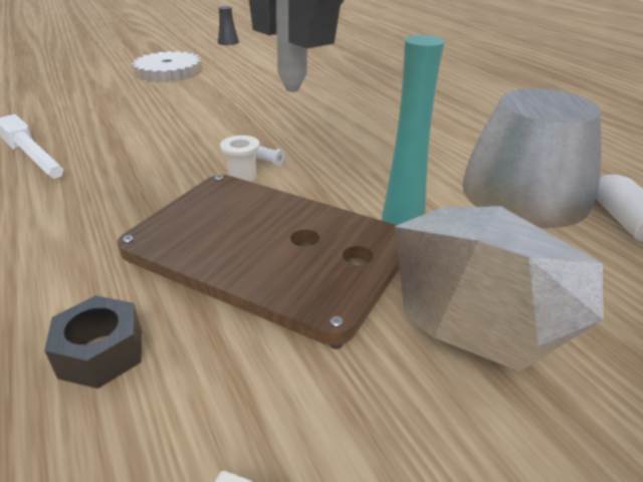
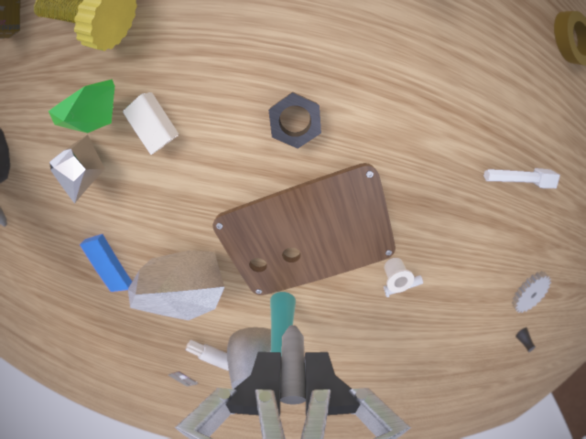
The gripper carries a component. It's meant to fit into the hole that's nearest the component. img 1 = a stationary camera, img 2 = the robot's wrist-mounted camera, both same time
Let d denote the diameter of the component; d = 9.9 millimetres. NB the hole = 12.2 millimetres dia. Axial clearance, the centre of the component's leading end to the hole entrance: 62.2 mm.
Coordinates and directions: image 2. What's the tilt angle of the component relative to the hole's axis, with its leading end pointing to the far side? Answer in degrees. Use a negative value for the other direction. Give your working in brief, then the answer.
If it were straight, the component would be seen about 52° from end-on
It's seen about 54° from end-on
Its tail end leans 54 - 52 = 2° to the far side, so its leading end points to the near side
Final answer: -2
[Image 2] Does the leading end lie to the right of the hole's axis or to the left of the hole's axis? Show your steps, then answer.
Leading end at (292, 327), hole at (291, 255)
Gap along the axis ≈ 62.2 mm
Pushed straight in, it lands at (293, 250)
Its miss has a component of 1.8 px right
Scale that way ≈ 1.55 px/mm
Offset = 1.8 / 1.55 = 1.2 mm
Final answer: right
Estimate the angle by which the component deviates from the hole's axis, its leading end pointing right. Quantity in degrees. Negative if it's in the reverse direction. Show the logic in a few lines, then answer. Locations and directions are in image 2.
Leading end at (292, 327)
30 mm back along its center line: (292, 384)
If it were straight, that would be at (292, 383)
The difference has a component of 0.3 px right
At about 2.52 px/mm, that's 0.3 / 2.52 = 0.1 mm
Its tail end leans asin(0.1 / 30) = 0° that way
Final answer: 0
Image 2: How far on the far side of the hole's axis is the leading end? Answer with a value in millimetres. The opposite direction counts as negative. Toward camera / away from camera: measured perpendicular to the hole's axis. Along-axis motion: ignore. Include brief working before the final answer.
Image 2: leading end at (292, 327), hole at (291, 255)
Image 1: leading end at (292, 90), hole at (304, 237)
Let g be the gap along the axis, d the offset away from image 2's camera, and s the offset to the right in image 2
s ≈ 1.2 mm
In image 2 it looks 34.3 mm out along the axis: 0.6 g + 0.8 d = 34.3
In image 1 it looks -3.5 mm across the axis (right is positive): 0.79 d - 0.61 s = -3.5
Solving: g = 61.8 mm, d = -3.5 mm
Final answer: -3.5
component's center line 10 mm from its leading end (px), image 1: (292, 60)
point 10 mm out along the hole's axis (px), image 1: (304, 217)
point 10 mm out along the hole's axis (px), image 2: (291, 264)
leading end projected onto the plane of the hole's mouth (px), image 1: (296, 239)
